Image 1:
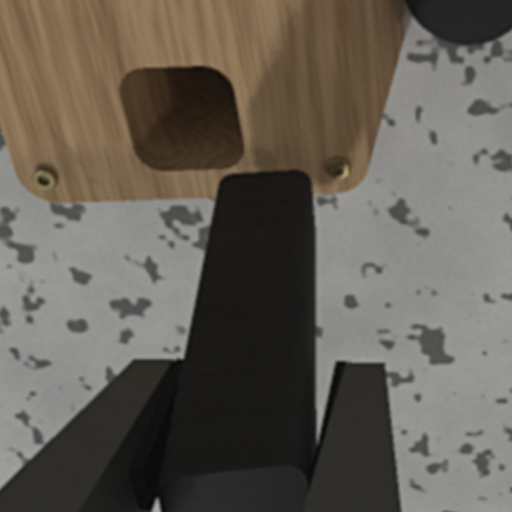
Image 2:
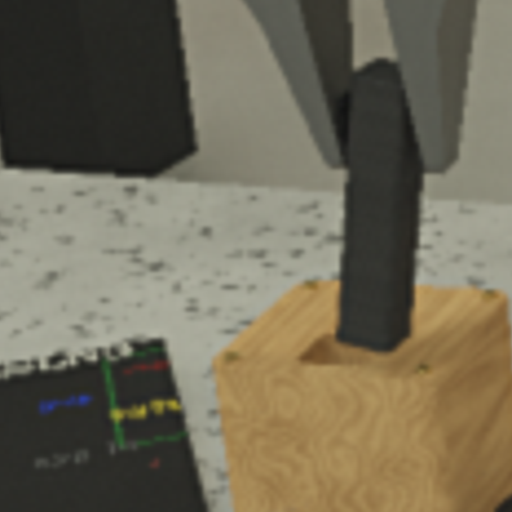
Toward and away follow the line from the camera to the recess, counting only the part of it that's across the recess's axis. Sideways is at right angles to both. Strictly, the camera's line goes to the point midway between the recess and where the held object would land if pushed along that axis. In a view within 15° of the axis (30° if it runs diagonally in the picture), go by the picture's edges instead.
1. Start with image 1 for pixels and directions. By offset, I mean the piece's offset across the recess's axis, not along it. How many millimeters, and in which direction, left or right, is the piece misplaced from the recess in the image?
20 mm, right

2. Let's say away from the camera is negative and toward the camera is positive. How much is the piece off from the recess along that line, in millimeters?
-2 mm

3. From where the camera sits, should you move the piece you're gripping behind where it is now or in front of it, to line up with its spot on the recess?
In front

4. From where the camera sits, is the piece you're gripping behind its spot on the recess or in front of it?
Behind

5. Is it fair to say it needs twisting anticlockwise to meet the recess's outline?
Yes

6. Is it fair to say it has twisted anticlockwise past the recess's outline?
No

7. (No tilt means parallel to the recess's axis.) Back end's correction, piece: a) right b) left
b

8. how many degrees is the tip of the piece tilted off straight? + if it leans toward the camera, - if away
-6°

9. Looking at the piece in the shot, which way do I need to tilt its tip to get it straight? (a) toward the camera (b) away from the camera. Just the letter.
a

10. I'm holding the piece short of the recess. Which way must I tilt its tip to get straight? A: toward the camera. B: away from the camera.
A
